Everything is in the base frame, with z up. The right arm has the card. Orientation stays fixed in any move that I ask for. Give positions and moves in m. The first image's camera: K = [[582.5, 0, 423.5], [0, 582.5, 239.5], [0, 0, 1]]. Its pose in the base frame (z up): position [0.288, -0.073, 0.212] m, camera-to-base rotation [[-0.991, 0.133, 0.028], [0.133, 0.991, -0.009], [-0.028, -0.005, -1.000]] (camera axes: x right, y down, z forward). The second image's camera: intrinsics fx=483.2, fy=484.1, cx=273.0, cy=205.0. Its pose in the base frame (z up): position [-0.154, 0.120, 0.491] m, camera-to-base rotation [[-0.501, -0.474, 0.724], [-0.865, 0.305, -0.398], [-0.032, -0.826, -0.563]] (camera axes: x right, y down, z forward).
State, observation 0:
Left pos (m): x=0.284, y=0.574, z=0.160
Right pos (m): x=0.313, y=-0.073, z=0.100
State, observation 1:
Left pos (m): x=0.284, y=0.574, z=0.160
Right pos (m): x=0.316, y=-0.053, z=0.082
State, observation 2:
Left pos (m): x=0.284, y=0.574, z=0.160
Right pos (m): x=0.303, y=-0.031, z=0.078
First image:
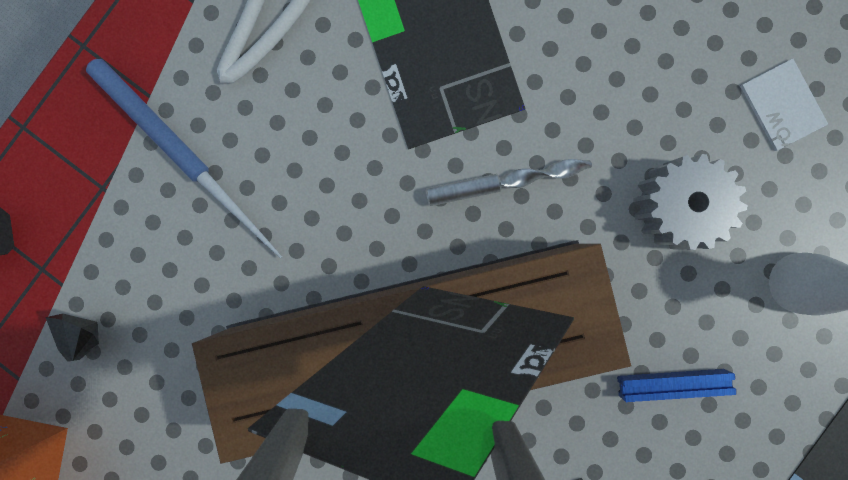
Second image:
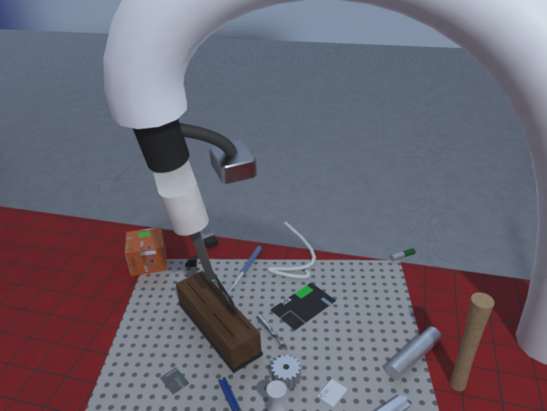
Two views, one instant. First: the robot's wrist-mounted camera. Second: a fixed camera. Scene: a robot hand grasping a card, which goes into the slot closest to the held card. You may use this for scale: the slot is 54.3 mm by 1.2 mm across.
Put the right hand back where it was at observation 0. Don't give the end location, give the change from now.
x=0.010, y=-0.042, z=0.022
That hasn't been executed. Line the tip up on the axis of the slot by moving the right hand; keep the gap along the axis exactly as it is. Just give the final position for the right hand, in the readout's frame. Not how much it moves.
x=0.301, y=-0.033, z=0.078
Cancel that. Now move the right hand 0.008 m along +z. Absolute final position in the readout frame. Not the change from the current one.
x=0.303, y=-0.031, z=0.086
